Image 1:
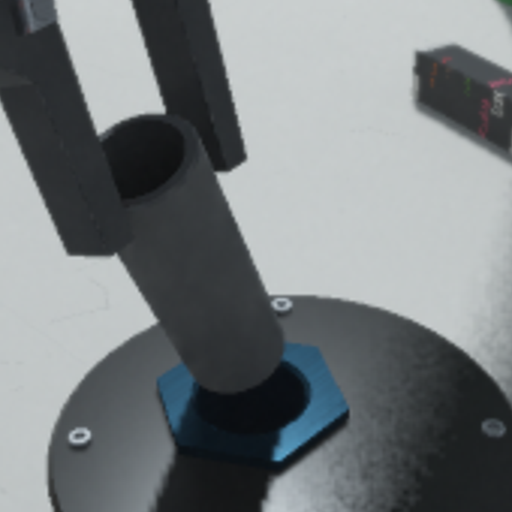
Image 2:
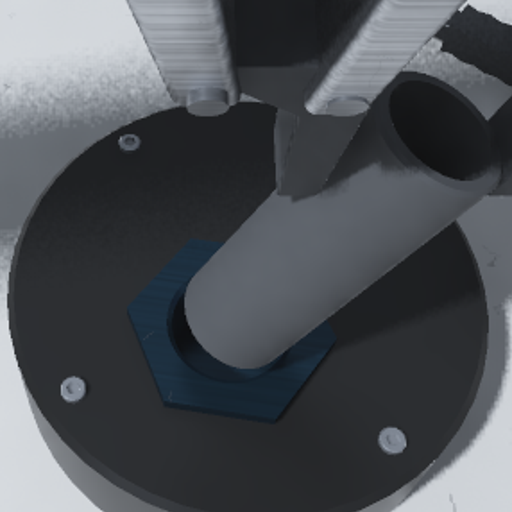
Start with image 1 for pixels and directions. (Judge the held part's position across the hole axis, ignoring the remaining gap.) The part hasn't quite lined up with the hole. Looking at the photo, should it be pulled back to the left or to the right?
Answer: It should be pulled back to the right.
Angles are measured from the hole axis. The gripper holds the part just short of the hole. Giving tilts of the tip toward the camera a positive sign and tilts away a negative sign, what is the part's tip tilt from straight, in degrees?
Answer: -19°
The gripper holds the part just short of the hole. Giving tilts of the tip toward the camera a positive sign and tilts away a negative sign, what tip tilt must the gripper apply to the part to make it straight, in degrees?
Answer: +19°
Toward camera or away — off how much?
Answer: 2 mm away from the camera.
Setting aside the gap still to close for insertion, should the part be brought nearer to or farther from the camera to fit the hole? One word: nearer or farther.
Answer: nearer
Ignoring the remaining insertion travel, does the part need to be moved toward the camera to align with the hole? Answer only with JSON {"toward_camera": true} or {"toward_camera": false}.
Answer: {"toward_camera": true}
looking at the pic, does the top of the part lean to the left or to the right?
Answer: left
